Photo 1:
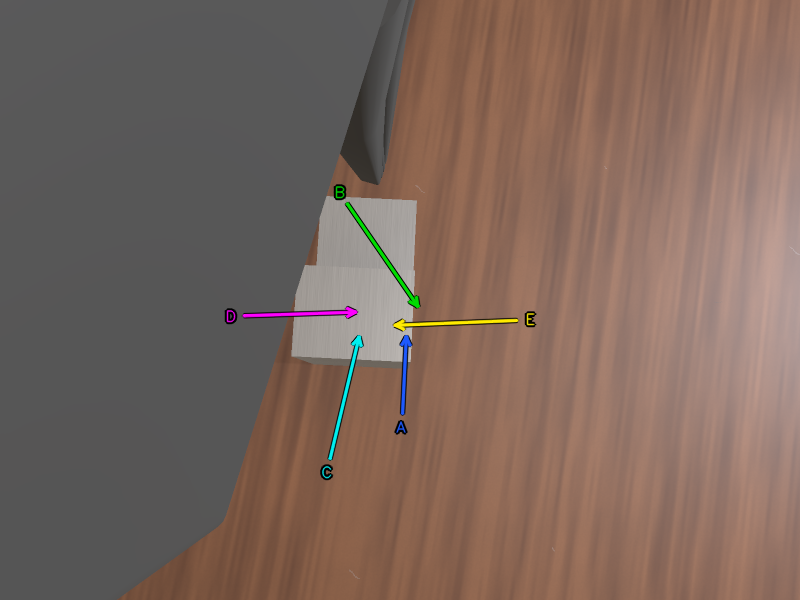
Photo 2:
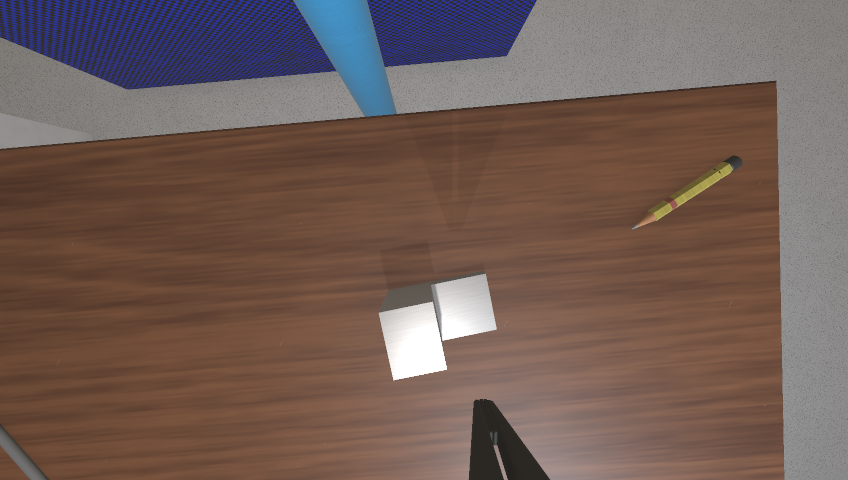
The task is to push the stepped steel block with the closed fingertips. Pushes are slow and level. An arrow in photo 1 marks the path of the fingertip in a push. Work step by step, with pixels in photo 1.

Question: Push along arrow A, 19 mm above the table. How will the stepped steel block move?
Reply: Center of mass: (360, 305)
Path: (402, 413) to (406, 336)
Looking along the push, its line passes 20 mm right of the center of mass.
Pushing on the right turns it counterclockwise.
Answer: It slides, and turns counterclockwise by about 30° (seen from above).
